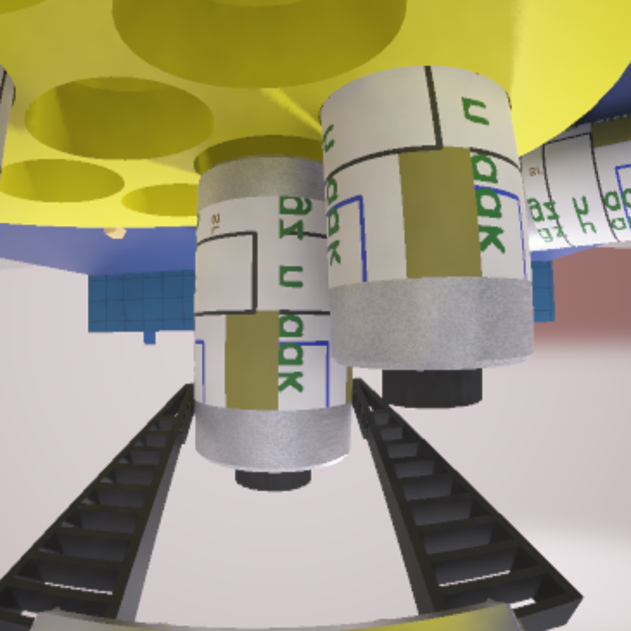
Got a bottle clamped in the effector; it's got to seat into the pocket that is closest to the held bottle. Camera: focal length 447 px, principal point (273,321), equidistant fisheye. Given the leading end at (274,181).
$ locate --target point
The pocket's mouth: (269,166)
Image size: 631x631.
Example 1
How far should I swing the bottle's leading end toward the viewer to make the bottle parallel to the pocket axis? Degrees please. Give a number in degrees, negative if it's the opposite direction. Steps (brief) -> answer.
If it were straight, the bottle would be seen about 72° from end-on
It's seen about 70° from end-on
Its back end leans 72 - 70 = 2° toward the viewer, so its leading end points away from the viewer
So: +2
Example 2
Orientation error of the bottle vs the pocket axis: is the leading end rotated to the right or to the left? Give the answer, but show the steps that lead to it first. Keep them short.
Leading end at (274,181)
50 mm back along its center line: (273,302)
If it were straight, that would be at (277,302)
The difference has a component of 3.5 px to the left
At about 2.54 px/mm, that's 3.5 / 2.54 = 1.4 mm
Its back end leans asin(1.4 / 50) = 2° that way, so its leading end points to the right
So: Right
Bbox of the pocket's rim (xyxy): [193, 135, 346, 188]
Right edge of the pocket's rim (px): (345,165)
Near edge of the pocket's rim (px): (268,135)
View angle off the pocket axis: 70°
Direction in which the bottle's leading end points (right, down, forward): [0.00, -1.00, 0.03]
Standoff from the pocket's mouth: 7.2 mm
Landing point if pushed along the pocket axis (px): (273,165)
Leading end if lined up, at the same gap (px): (270,182)
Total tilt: 2°
